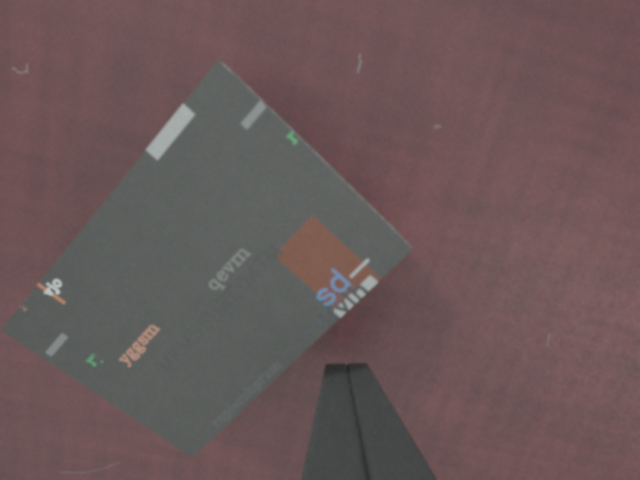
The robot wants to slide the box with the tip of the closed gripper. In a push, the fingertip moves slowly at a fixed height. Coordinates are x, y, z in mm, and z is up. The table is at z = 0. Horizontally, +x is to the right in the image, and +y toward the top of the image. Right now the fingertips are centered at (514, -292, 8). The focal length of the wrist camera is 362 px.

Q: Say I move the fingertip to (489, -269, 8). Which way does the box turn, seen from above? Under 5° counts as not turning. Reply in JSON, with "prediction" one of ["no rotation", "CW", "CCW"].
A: {"prediction": "no rotation"}
